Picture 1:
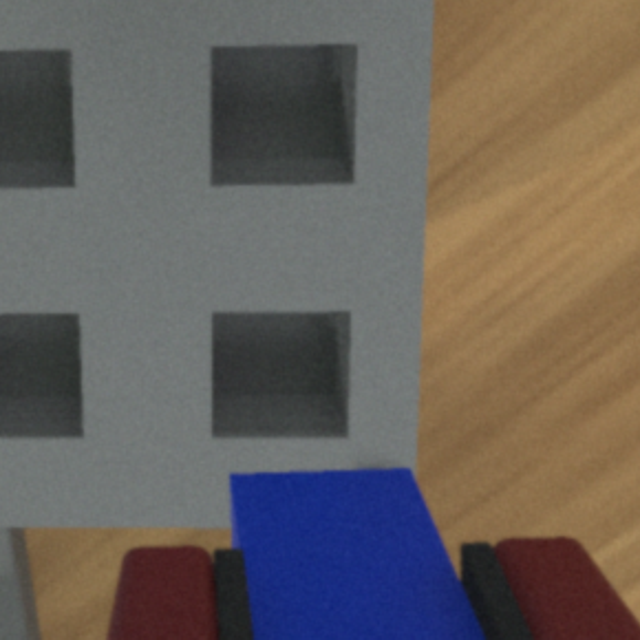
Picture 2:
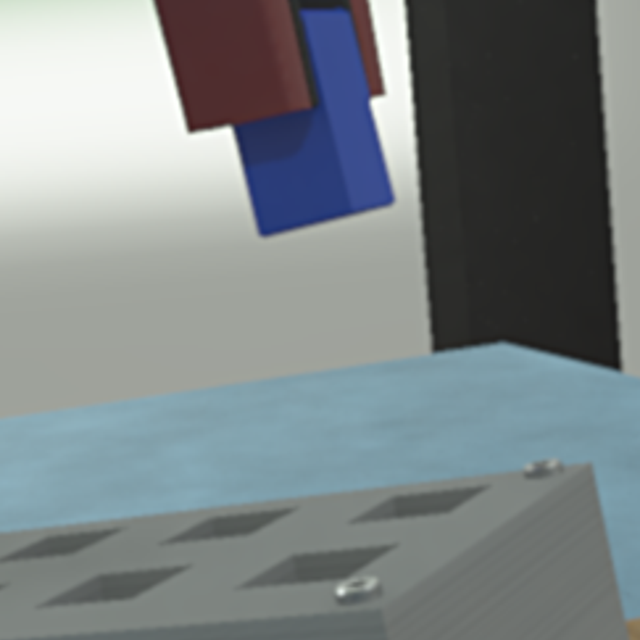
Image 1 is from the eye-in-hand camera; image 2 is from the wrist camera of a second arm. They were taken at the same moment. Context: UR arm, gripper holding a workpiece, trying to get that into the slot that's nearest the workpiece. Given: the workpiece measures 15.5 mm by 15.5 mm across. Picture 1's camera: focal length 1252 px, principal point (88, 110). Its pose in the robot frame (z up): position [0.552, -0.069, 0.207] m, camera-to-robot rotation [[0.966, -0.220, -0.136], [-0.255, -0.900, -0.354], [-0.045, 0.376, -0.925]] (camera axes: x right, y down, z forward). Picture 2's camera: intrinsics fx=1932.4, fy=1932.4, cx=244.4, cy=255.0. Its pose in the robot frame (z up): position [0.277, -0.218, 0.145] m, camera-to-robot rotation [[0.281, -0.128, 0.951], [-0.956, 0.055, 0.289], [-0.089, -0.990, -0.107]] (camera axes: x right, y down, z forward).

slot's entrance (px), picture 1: (280, 375)
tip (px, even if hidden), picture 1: (320, 548)
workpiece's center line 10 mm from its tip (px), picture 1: (337, 615)
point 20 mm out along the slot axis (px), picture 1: (299, 459)
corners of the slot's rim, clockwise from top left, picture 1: (211, 312), (351, 311), (348, 437), (212, 438)
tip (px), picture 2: (329, 222)
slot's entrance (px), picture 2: (419, 504)
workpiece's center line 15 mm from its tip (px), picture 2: (303, 122)
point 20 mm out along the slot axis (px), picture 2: (390, 370)
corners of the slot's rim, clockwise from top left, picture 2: (343, 524), (392, 496), (493, 484), (448, 513)
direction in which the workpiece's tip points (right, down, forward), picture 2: [0.25, 0.97, 0.01]
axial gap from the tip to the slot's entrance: 43.0 mm
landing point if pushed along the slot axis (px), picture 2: (390, 508)
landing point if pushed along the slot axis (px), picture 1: (274, 343)
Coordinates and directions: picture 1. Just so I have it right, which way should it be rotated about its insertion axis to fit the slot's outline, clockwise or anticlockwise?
Clockwise
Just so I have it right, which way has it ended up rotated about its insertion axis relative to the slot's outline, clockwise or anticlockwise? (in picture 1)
Anticlockwise
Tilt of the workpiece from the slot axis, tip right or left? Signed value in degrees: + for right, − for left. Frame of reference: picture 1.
-1
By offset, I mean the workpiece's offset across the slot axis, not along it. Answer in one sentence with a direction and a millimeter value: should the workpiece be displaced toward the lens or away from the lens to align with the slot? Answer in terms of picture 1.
It should be displaced 4.4 mm away from the lens.
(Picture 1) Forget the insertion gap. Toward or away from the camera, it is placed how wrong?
Too much toward the camera
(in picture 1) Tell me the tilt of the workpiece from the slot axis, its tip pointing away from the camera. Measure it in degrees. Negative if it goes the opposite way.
2
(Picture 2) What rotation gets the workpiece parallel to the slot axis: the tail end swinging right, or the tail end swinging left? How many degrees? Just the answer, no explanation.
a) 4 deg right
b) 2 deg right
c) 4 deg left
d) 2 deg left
b
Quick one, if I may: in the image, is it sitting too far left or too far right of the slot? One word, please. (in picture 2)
left
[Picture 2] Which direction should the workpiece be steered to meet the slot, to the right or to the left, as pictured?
It should be steered to the right.
